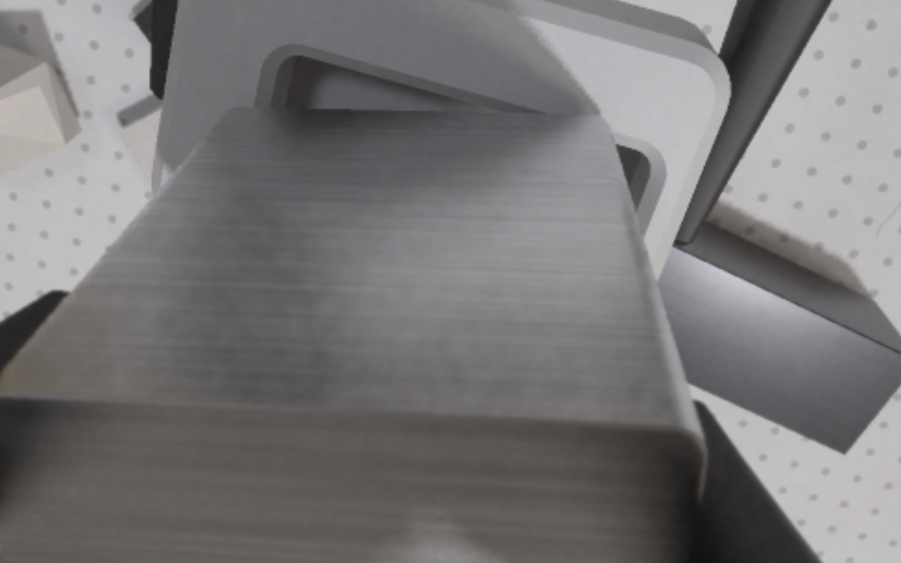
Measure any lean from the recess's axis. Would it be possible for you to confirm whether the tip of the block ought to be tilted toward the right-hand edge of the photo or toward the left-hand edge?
It ought to be tilted toward the right-hand edge.
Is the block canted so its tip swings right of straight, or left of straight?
Left
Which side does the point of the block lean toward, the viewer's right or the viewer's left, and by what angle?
The viewer's left, 2°
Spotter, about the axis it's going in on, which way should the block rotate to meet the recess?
Clockwise
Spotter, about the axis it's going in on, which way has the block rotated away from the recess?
Counterclockwise
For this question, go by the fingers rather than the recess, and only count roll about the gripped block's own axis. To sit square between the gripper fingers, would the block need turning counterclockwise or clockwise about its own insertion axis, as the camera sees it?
Clockwise
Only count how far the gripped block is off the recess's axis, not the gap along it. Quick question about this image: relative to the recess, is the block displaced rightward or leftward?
It's displaced leftward.
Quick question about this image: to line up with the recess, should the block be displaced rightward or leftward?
It should be displaced rightward.
